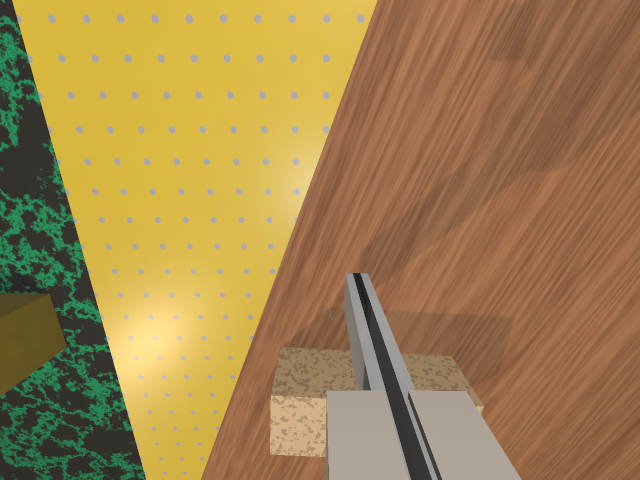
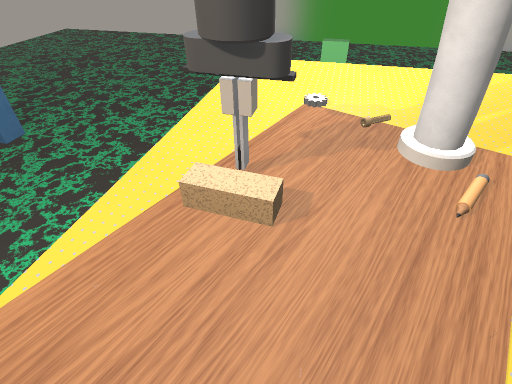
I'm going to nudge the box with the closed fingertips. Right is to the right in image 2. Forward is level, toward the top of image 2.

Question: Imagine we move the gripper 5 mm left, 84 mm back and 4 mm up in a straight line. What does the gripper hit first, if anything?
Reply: The box
